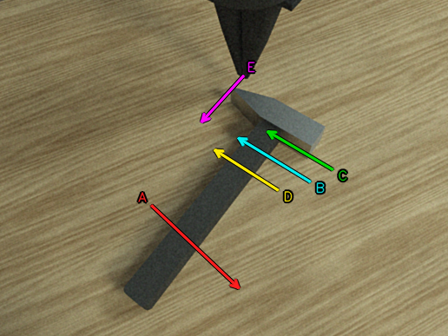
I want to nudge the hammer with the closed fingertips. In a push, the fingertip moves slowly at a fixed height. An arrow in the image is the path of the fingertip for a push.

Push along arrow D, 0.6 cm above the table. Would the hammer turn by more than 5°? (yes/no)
yes
